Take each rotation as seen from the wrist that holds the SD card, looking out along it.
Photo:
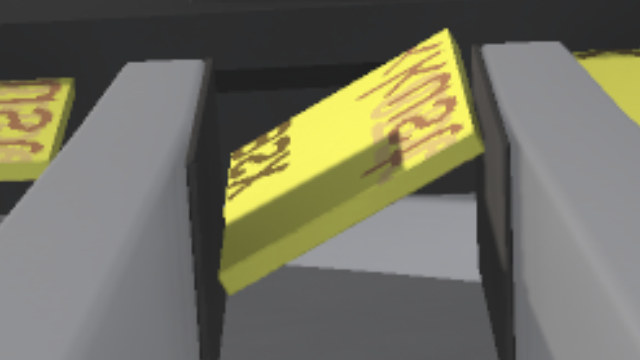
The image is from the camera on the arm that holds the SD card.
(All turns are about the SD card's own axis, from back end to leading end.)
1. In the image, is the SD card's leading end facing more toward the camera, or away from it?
away
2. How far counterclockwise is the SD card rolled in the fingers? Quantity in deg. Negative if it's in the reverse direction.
+28
